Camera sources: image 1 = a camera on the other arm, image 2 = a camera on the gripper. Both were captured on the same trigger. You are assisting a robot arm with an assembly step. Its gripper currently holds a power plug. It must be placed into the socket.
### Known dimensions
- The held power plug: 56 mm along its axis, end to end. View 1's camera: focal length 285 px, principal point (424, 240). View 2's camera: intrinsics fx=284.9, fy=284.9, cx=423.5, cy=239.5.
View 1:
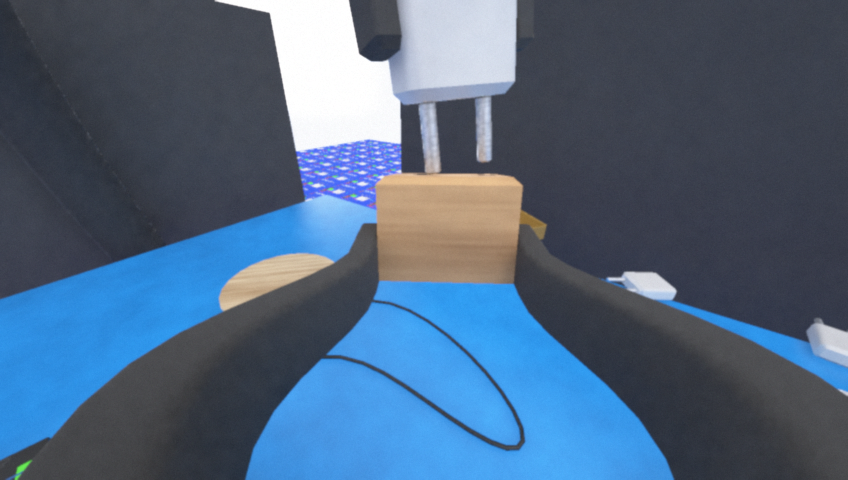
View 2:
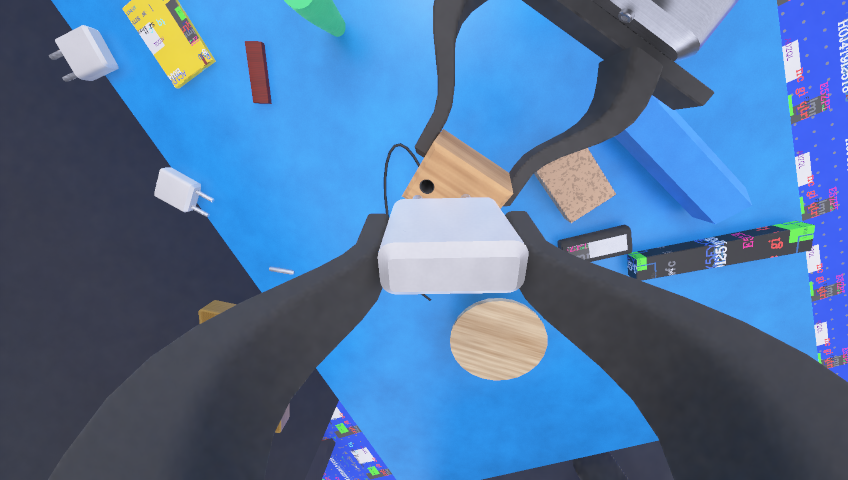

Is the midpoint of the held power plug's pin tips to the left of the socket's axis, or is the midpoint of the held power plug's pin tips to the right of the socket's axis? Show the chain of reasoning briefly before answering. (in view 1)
Tip at (460, 166), socket at (453, 174)
Gap along the axis ≈ 2.3 mm
Pushed straight in, it lands at (459, 174)
Its miss has a component of 6.5 px to the right
Scale that way ≈ 3.32 px/mm
Offset = 6.5 / 3.32 = 2.0 mm
Answer: Right
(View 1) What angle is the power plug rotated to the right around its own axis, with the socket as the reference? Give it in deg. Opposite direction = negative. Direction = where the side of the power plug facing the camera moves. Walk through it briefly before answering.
Across its tip, its midline runs from (427, 174) to (489, 160)
Matched to the socket, that would run from (421, 170) to (499, 162)
So it's rolled about 32° to the right
Answer: 32
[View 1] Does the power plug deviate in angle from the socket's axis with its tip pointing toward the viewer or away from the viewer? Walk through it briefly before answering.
If it were straight, the power plug would be seen about 90° from end-on
It's seen about 79° from end-on
Its rear end leans 90 - 79 = 11° toward the viewer, so its tip points away from the viewer
Answer: Away
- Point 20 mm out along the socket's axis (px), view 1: (455, 102)
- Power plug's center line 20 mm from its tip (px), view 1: (456, 92)
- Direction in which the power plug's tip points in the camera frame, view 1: [0.11, 0.90, 0.41]
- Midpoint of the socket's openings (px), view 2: (446, 199)
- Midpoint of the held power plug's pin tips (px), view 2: (441, 199)
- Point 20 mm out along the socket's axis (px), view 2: (439, 221)
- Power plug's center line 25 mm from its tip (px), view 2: (445, 223)
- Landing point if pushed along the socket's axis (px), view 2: (442, 197)
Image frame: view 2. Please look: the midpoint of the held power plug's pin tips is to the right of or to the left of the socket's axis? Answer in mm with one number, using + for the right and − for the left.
-2.0
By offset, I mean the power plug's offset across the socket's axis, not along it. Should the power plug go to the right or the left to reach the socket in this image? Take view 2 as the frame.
The right
